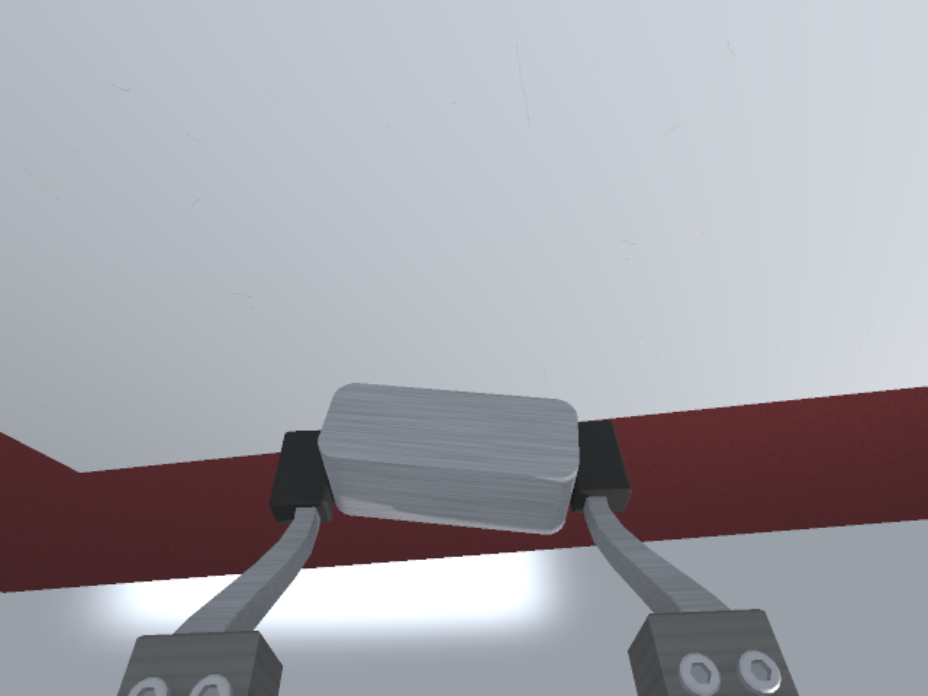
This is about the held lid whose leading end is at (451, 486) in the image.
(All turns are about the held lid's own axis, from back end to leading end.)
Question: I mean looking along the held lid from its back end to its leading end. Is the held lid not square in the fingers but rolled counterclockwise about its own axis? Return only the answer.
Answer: no
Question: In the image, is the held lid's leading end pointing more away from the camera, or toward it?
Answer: away
